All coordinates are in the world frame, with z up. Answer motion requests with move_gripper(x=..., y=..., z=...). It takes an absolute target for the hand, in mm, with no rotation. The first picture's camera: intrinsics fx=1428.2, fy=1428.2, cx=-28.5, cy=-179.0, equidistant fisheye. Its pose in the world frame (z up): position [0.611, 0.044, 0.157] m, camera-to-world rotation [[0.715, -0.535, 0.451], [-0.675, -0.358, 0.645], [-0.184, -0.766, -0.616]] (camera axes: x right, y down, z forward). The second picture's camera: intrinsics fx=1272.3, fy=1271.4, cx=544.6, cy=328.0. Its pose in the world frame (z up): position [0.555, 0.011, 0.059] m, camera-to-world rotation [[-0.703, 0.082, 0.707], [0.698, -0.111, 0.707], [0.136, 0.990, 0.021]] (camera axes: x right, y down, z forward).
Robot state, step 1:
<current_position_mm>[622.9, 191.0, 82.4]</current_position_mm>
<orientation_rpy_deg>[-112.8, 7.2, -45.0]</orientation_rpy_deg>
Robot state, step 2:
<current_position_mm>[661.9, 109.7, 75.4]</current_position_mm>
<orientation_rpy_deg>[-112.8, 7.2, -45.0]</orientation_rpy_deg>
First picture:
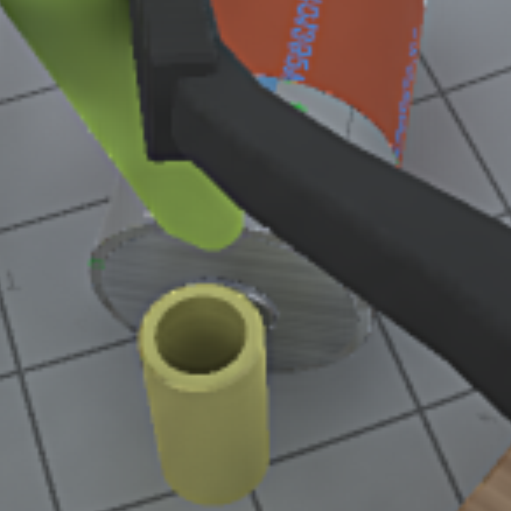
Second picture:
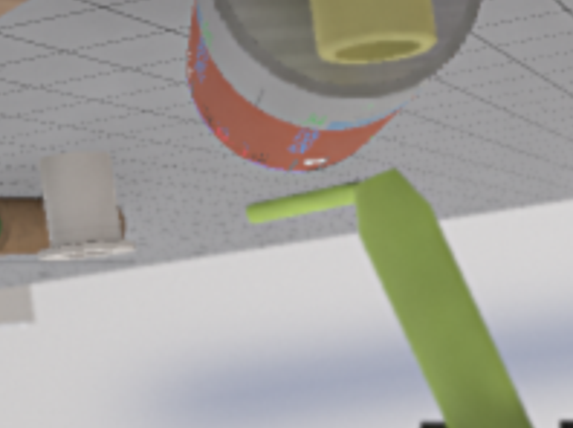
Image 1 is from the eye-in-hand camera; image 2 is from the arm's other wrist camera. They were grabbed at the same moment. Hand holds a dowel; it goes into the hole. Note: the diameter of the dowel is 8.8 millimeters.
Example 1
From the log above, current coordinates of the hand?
[661.9, 109.7, 75.4]
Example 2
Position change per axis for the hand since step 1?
[39.0, -81.3, -7.0]
